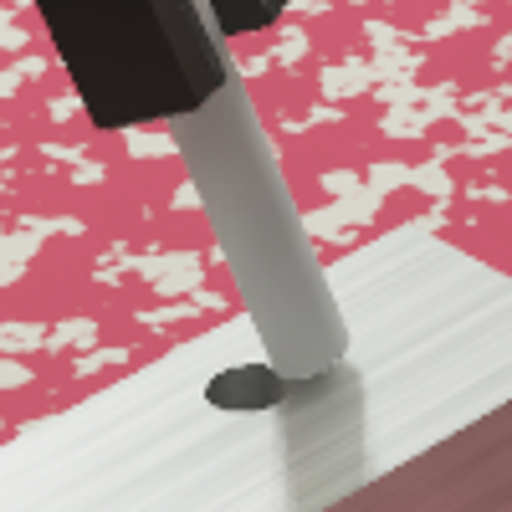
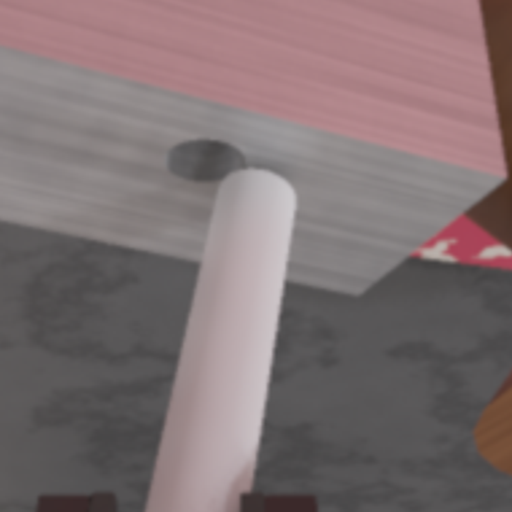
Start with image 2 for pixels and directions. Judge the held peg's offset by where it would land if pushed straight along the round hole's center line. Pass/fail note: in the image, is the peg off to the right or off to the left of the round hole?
Off to the right

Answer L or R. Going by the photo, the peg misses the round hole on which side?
R

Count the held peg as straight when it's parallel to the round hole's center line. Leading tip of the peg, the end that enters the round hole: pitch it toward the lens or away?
Toward the lens

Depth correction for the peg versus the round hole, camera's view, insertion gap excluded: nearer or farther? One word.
nearer

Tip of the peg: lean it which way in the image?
Left

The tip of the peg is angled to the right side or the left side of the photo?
It is angled to the right side.

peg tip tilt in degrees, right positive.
9
